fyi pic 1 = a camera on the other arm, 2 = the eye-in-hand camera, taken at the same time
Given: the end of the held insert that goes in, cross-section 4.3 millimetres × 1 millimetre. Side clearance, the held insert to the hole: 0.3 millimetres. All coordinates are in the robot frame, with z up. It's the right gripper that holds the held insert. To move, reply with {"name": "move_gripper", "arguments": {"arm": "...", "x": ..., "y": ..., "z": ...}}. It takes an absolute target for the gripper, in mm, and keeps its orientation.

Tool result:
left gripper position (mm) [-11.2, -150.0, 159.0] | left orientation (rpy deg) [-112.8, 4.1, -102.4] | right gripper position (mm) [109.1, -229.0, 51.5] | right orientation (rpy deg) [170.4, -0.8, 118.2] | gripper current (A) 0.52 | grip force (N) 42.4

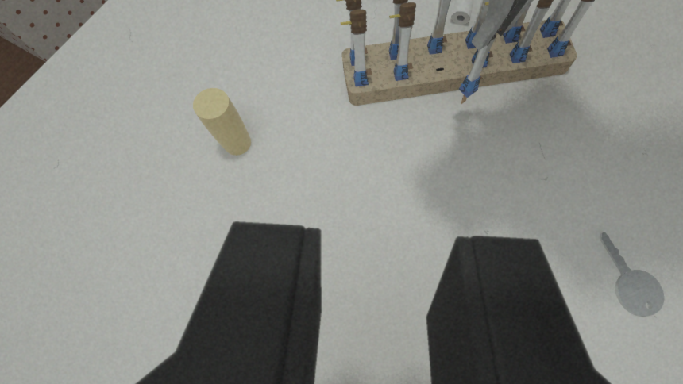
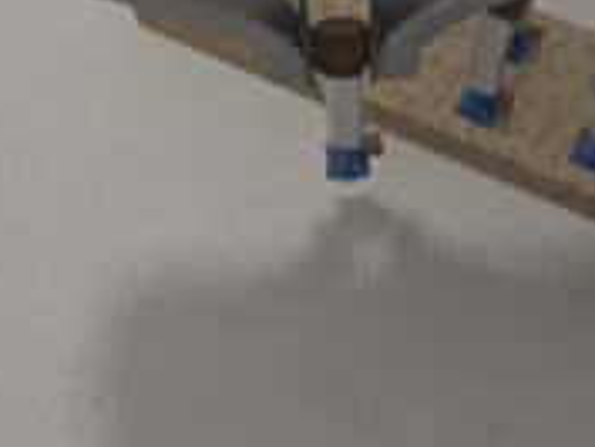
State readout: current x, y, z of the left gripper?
[-11.2, -150.0, 159.0]
